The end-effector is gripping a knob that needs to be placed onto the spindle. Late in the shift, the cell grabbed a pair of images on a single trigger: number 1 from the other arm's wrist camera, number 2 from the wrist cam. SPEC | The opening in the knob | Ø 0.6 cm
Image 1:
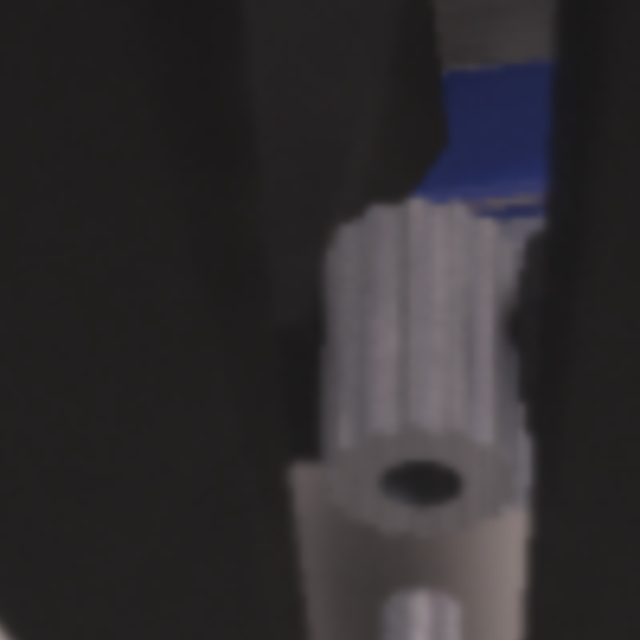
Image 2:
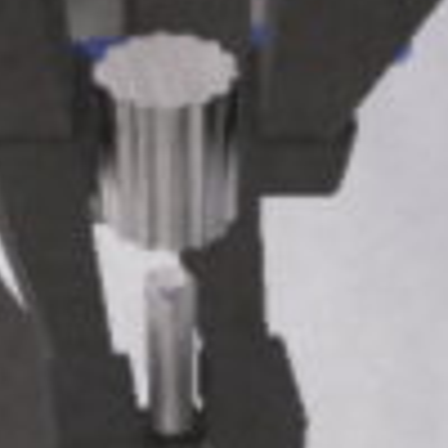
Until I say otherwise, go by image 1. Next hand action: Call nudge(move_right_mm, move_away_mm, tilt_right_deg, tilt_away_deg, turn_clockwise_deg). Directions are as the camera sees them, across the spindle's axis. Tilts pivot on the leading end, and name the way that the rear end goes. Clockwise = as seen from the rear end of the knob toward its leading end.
nudge(0.0, 0.0, 0, 0, 0)
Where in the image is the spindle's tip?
[421, 601]
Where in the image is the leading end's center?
[421, 484]
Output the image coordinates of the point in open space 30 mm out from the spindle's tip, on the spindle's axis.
[422, 222]
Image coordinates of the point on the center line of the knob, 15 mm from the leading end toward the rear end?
[422, 295]
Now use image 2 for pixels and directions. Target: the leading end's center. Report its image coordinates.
[168, 212]
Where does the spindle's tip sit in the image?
[169, 276]
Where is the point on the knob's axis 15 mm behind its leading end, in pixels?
[166, 91]
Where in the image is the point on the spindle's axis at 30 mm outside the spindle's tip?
[166, 38]
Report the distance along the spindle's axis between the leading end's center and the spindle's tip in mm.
9.0 mm
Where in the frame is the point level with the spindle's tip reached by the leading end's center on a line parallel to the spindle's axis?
[169, 276]
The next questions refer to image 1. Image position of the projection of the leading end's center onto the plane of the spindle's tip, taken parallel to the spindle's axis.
[421, 601]
